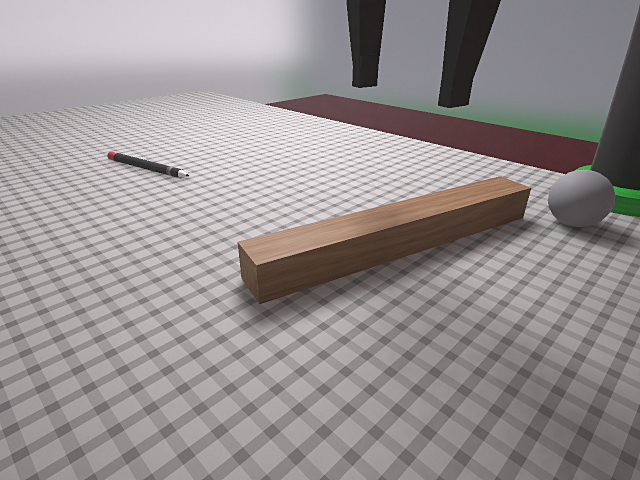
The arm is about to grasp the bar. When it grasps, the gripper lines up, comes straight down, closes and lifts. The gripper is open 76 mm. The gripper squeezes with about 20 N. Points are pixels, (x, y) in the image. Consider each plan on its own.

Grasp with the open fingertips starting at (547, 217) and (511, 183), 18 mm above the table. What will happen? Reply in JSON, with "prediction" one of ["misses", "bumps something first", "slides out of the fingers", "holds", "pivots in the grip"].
{"prediction": "slides out of the fingers"}

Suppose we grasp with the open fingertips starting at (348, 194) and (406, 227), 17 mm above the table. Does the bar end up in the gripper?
No

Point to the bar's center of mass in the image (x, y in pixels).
(402, 228)

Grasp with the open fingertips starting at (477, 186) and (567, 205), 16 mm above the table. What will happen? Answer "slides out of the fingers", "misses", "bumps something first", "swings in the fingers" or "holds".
bumps something first

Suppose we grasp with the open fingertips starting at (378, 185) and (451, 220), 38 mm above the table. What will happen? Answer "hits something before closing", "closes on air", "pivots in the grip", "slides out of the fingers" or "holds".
closes on air

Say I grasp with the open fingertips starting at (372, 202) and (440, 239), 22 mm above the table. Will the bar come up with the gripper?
Yes.

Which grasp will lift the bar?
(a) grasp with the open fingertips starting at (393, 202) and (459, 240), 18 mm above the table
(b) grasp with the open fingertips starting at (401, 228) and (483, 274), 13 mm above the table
(a)

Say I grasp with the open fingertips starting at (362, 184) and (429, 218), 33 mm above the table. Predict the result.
The fingers miss it, and close on air.

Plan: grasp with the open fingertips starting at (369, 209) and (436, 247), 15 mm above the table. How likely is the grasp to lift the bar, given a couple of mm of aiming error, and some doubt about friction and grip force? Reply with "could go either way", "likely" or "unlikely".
likely
